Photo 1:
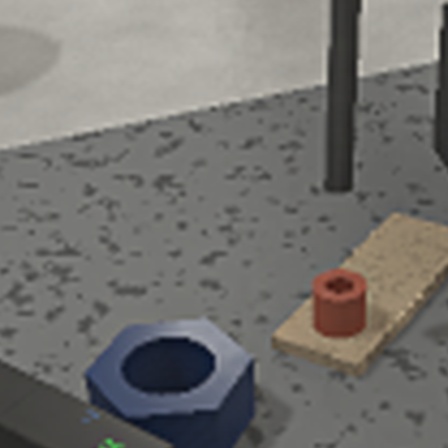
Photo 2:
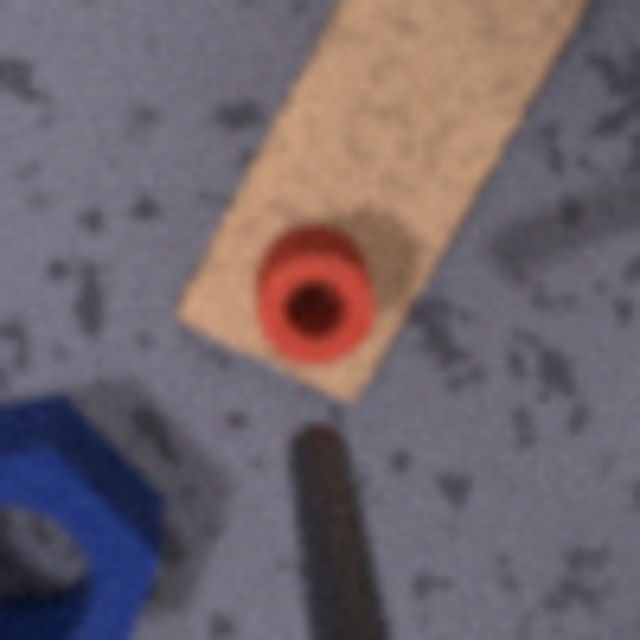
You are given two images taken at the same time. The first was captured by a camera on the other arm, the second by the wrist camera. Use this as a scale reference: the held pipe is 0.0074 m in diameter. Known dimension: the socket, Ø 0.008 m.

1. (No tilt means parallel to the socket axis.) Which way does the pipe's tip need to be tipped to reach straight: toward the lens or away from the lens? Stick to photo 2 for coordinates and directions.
Toward the lens, by 7°.
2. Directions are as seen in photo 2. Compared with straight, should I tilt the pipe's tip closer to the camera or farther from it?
Closer to the camera.
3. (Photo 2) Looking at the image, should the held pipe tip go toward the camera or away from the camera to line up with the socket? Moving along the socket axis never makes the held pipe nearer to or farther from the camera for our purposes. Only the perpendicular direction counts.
Toward
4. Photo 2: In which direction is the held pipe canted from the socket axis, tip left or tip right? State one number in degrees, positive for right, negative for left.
-2
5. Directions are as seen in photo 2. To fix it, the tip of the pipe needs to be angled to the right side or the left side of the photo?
It needs to be angled to the right side.
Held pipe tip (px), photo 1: (338, 188)
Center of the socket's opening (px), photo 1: (339, 284)
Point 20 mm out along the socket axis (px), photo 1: (340, 224)
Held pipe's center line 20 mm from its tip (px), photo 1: (341, 114)
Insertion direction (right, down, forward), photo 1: [0.08, 0.76, 0.64]
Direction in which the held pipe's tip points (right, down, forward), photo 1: [0.04, 0.83, 0.55]
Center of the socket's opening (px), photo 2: (315, 310)
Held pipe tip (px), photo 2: (318, 451)
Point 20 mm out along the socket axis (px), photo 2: (320, 366)
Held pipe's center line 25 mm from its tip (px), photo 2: (330, 522)
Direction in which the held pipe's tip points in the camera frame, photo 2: [-0.02, -0.30, 0.95]
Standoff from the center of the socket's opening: 34.1 mm
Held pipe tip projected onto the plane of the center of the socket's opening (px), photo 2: (310, 347)
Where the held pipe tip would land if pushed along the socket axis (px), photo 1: (336, 295)
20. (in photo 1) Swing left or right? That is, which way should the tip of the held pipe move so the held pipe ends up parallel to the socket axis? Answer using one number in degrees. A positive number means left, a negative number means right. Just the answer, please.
-1
